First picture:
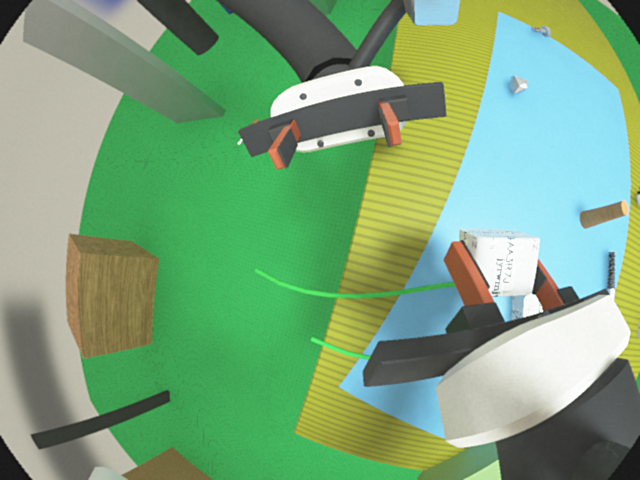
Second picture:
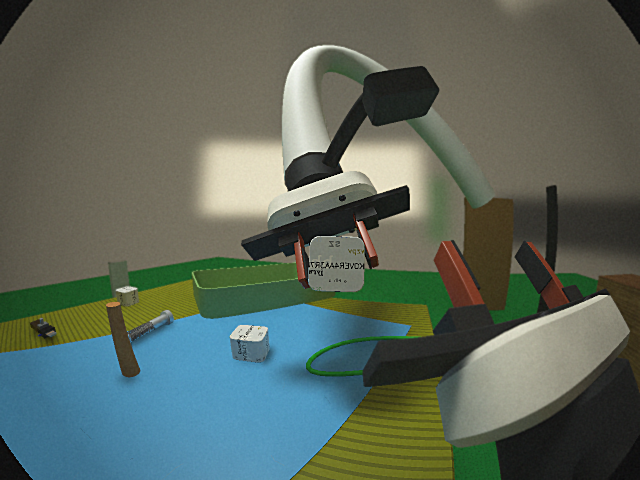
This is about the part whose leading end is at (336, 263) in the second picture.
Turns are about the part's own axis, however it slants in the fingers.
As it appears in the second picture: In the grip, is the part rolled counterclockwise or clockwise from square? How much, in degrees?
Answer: 18.8 deg clockwise
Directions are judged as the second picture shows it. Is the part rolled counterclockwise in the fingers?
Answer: No
